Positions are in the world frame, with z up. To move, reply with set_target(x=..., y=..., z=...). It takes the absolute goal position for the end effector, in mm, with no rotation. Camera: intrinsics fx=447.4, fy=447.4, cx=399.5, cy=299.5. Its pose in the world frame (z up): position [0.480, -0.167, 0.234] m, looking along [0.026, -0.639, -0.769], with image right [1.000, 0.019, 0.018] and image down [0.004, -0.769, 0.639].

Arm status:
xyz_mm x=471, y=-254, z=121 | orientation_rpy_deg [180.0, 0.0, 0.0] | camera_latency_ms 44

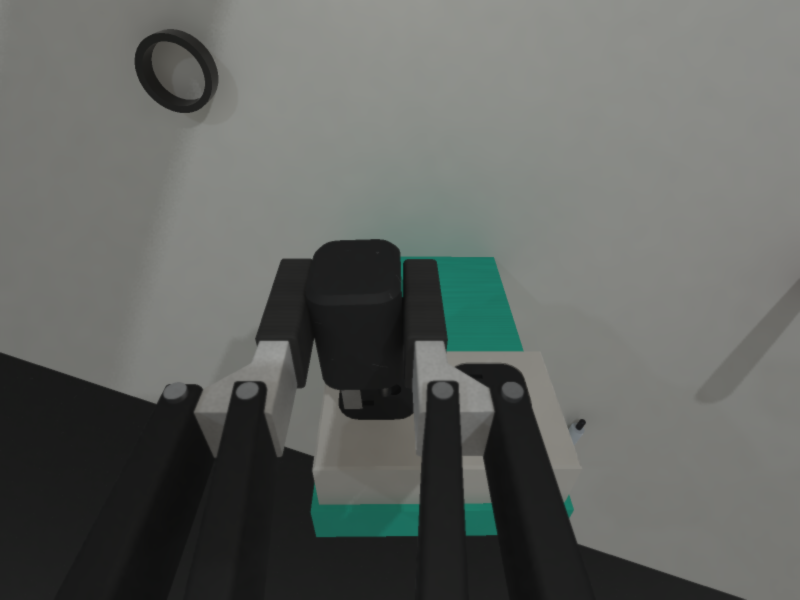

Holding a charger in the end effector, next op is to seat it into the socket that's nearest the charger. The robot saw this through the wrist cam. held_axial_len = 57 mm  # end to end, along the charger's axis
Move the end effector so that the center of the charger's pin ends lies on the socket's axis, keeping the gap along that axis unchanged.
set_target(x=474, y=-254, z=116)
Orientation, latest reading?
[180.0, 0.0, 0.0]
